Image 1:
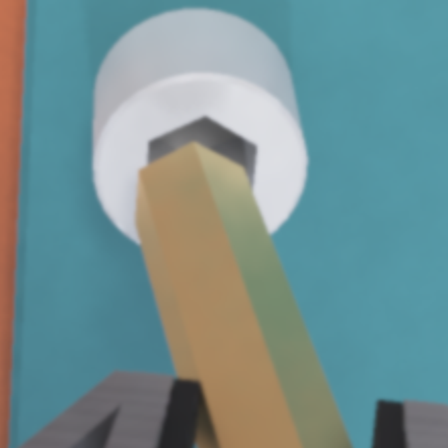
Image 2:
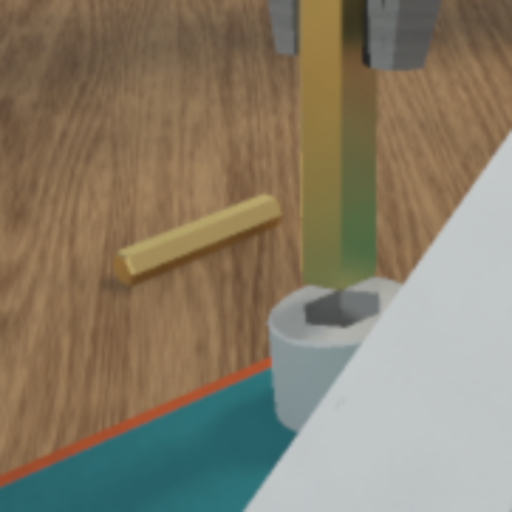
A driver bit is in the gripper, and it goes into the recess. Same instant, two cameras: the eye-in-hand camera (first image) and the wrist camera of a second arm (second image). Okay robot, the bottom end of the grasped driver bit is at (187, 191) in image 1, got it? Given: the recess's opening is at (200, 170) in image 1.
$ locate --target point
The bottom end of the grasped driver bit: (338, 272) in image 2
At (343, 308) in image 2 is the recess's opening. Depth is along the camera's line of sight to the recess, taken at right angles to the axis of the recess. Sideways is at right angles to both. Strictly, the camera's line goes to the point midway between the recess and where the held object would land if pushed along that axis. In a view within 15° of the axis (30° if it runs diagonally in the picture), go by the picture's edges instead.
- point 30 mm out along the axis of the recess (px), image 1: (223, 404)
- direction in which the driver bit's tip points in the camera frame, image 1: [-0.20, -0.46, 0.87]
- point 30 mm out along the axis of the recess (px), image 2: (324, 70)
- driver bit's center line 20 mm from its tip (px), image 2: (338, 122)
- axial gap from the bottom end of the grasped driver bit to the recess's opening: 4 mm
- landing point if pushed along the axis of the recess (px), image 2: (340, 303)
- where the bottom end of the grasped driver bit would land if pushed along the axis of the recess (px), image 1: (185, 164)
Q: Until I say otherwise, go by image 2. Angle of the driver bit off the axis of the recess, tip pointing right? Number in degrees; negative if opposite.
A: -4
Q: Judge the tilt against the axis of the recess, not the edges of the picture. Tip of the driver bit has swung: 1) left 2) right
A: 1
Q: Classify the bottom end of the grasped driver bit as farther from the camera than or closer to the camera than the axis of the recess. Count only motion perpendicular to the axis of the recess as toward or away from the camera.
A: farther
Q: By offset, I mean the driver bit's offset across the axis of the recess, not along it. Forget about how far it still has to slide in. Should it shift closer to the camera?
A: Yes
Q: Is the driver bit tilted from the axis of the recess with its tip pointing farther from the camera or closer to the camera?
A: farther
